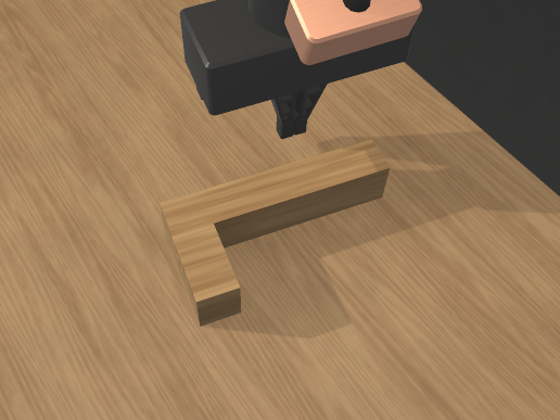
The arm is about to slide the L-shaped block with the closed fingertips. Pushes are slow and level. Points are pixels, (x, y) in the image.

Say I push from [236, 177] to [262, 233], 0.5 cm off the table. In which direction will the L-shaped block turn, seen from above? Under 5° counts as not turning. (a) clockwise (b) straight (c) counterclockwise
b
